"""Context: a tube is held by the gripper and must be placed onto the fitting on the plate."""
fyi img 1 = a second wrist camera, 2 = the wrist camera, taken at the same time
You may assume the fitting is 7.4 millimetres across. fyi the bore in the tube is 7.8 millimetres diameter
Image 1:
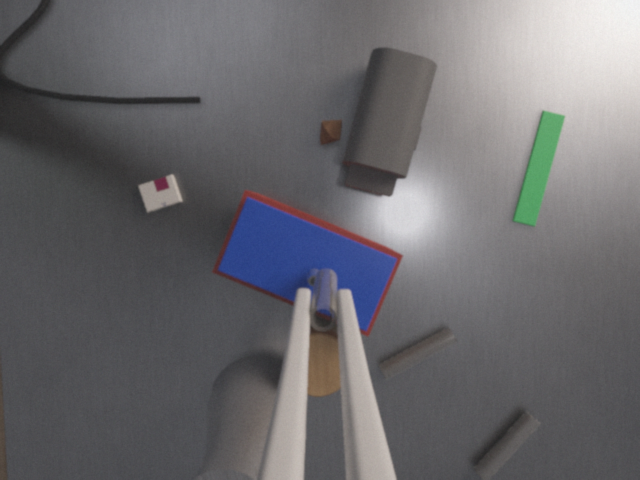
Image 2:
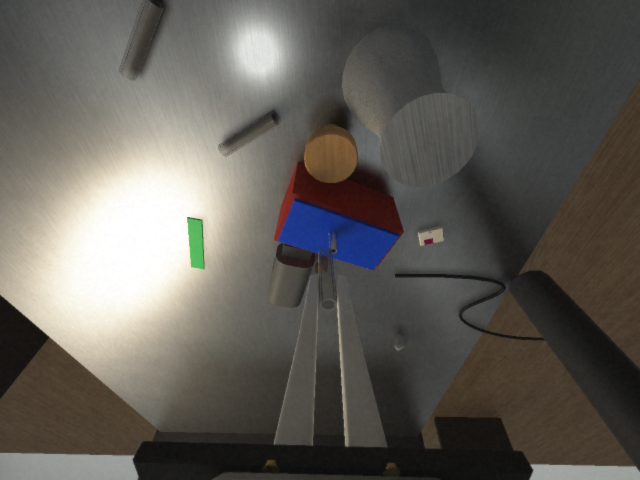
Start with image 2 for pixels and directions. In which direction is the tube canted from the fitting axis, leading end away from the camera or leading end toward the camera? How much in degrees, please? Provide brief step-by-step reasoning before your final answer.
If it were straight, the tube would be seen about 44° from end-on
It's seen about 36° from end-on
Its rear end leans 44 - 36 = 8° toward the camera, so its leading end points away from the camera
Answer: 8° away
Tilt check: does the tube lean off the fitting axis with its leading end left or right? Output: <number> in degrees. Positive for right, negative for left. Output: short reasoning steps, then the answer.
Leading end at (325, 252)
50 mm back along its center line: (328, 299)
If it were straight, that would be at (324, 306)
The difference has a component of 3.7 px right
At about 1.57 px/mm, that's 3.7 / 1.57 = 2.4 mm
Its rear end leans asin(2.4 / 50) = 3° that way, so its leading end points left
Answer: -3
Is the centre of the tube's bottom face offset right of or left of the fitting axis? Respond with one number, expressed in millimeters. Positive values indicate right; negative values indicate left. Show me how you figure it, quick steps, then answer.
Leading end at (325, 252), fitting at (333, 250)
Gap along the axis ≈ 0.8 mm
Pushed straight on, it lands at (325, 252)
Its miss has a component of 8.2 px left
Scale that way ≈ 1.3 px/mm
Offset = 8.2 / 1.3 = 6.3 mm
Answer: -6.3
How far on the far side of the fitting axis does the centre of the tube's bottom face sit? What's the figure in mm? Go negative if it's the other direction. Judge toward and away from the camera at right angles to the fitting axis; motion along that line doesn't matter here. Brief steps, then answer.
Leading end at (325, 252), fitting at (333, 250)
Gap along the axis ≈ 0.8 mm
Pushed straight on, it lands at (325, 252)
Its miss has a component of 1.2 px away from the camera
Scale that way ≈ 0.94 px/mm
Offset = 1.2 / 0.94 = 1.3 mm
Answer: 1.3
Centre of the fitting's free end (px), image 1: (313, 280)
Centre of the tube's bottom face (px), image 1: (326, 278)
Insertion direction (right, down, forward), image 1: [0.01, -0.06, 1.00]
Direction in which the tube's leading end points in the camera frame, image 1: [0.06, -0.19, 0.98]
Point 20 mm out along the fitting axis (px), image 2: (333, 270)
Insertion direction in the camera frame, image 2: [0.02, -0.66, 0.75]
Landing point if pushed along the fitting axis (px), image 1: (326, 278)
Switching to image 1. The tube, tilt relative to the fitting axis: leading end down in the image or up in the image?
Up
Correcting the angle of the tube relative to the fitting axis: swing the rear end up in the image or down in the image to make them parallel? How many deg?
8° up
